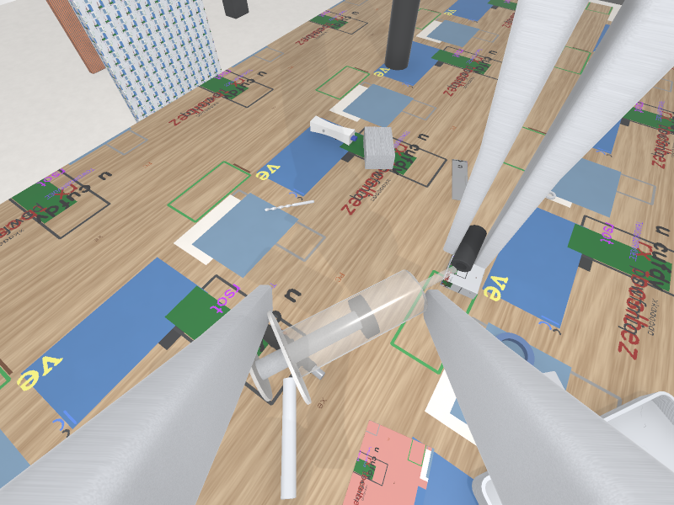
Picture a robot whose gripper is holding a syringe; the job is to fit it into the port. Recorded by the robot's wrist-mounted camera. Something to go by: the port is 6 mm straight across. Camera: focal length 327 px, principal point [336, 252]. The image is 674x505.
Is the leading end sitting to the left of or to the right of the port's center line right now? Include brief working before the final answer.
Leading end at [454, 269], port at [460, 266]
Gap along the axis ≈ 2.4 mm
Pushed straight in, it lands at [456, 265]
Its miss has a component of 4.2 px to the left
Scale that way ≈ 2.09 px/mm
Offset = 4.2 / 2.09 = 2.0 mm
Answer: Left
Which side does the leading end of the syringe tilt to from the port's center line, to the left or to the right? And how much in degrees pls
Right, 32°
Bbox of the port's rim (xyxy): [454, 262, 466, 269]
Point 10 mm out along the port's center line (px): [453, 282]
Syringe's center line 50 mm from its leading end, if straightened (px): [413, 357]
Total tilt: 32°
